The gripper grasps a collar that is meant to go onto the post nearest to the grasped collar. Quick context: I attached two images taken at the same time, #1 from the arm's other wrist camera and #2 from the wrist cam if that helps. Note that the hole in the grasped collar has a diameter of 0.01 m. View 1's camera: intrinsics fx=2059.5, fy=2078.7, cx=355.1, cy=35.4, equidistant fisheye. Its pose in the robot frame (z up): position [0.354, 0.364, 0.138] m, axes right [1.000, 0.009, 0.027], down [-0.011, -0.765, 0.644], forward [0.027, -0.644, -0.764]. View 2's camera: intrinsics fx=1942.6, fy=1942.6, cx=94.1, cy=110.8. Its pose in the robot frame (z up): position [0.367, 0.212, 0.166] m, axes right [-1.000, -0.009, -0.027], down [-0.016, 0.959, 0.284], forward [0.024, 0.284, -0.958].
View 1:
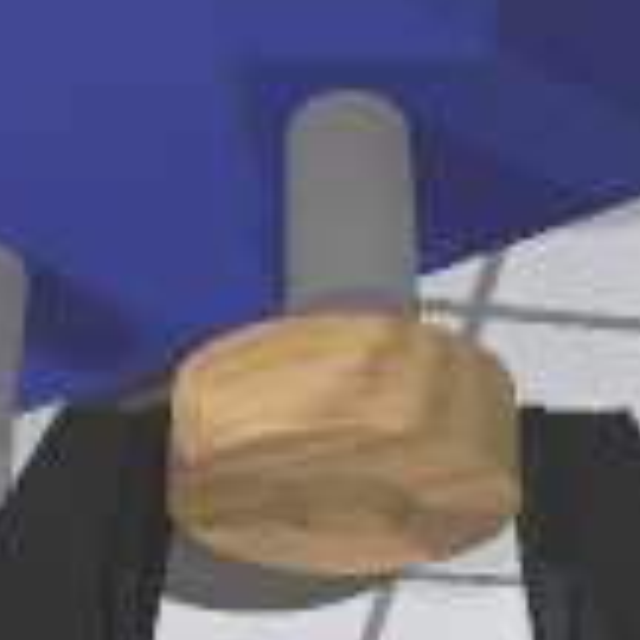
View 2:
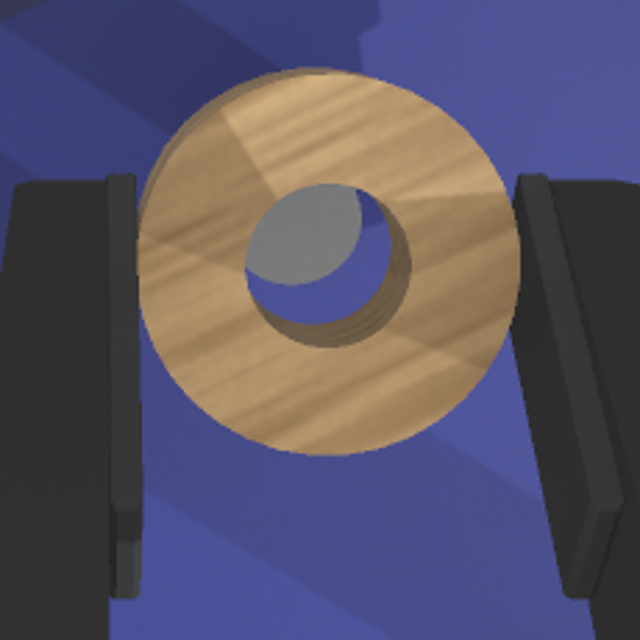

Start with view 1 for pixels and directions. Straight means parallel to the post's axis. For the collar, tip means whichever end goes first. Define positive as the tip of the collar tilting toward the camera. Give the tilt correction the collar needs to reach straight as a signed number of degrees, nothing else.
-13
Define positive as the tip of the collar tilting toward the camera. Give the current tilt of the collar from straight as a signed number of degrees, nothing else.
13
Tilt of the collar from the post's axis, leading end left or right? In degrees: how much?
Right, 2°
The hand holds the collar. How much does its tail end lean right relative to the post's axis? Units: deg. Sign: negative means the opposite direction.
-2
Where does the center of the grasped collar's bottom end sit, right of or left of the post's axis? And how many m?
Left, 0.001 m
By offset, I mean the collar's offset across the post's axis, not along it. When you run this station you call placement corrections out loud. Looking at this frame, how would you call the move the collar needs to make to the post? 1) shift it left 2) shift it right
2
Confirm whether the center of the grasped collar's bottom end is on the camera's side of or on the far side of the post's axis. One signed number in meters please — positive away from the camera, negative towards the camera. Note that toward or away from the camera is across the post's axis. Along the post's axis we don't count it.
0.000
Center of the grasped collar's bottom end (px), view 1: (344, 395)
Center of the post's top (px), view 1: (355, 330)
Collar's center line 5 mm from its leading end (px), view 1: (344, 462)
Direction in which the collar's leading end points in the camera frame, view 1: [0.00, -0.80, 0.60]
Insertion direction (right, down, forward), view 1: [-0.03, -0.64, 0.76]
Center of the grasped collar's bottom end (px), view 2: (313, 247)
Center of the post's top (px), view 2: (292, 220)
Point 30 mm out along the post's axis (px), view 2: (333, 413)
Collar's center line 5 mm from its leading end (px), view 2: (322, 258)
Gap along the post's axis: 0.006 m
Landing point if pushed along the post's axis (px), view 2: (306, 217)
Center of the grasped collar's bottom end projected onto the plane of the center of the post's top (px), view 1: (342, 332)
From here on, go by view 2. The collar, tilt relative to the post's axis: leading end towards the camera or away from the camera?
Away
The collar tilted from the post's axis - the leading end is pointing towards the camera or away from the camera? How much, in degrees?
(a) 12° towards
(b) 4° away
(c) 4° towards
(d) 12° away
d
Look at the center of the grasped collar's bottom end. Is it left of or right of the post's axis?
Right
